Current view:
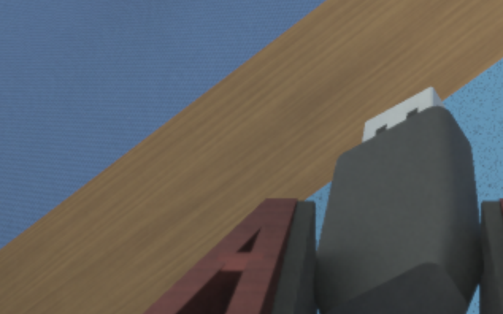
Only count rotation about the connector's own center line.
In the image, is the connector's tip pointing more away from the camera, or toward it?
Away
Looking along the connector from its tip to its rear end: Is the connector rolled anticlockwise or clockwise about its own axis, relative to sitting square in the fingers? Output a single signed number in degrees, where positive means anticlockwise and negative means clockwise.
-31
